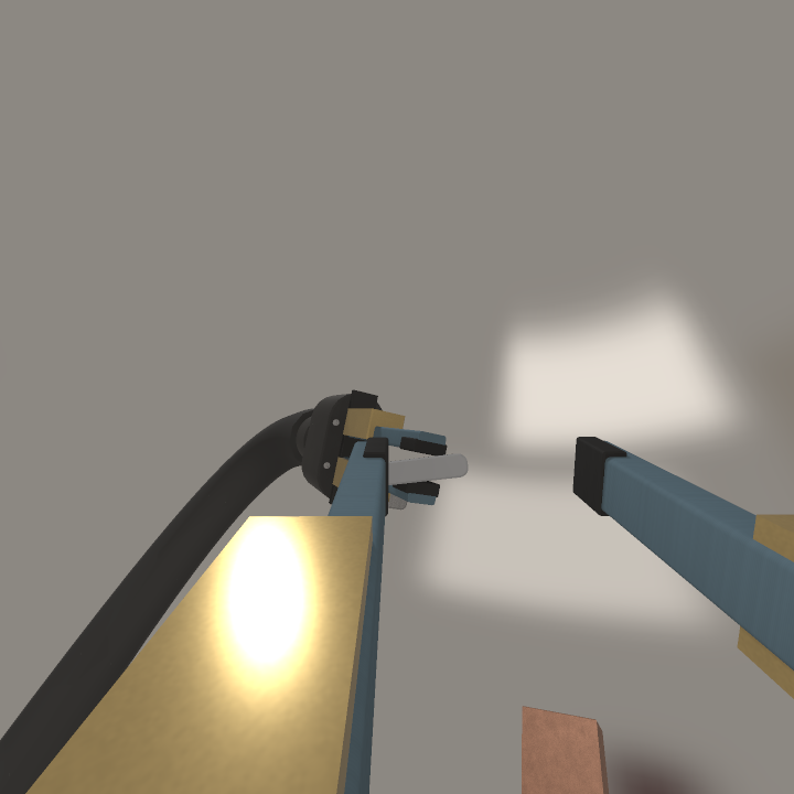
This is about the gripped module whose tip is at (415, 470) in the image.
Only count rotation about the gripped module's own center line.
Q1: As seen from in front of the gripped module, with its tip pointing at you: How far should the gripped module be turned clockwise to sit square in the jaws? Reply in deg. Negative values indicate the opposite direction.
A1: 17.6

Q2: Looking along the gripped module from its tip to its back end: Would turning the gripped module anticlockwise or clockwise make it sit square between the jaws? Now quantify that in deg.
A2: Clockwise, 17.6°
